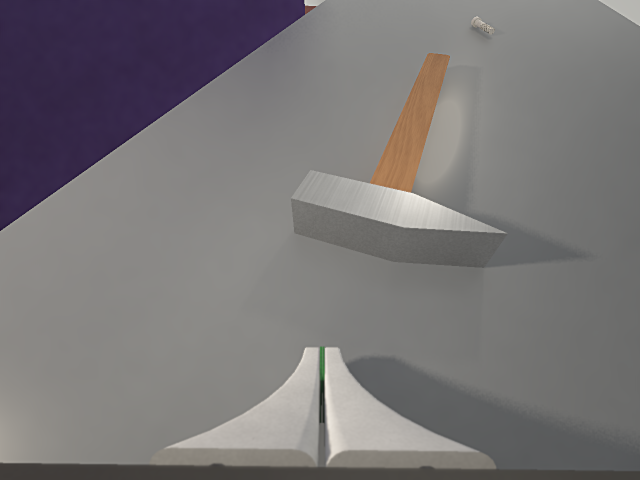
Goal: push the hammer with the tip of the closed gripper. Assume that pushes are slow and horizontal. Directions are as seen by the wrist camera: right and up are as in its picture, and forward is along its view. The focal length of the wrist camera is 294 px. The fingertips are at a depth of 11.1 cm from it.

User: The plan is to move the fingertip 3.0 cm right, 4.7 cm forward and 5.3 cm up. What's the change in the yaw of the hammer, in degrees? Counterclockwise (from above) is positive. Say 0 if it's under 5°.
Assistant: 0

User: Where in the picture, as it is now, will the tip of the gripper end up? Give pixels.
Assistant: [376, 229]

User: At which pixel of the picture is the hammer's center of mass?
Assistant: [381, 198]

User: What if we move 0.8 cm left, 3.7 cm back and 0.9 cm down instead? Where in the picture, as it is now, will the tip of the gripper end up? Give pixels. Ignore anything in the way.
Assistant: [292, 462]
